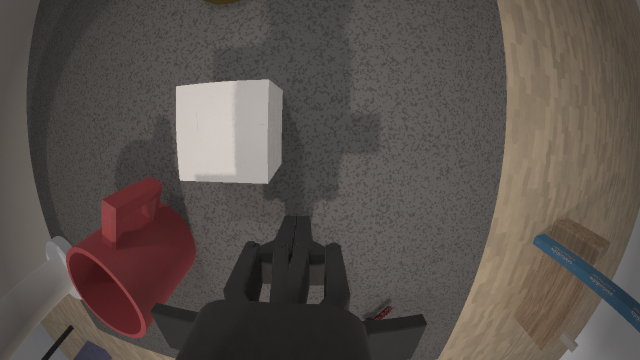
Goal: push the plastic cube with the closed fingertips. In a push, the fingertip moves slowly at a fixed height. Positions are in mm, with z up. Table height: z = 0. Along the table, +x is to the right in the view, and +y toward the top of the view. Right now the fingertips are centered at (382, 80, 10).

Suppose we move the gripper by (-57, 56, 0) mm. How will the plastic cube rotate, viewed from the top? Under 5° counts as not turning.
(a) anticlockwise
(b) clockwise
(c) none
b
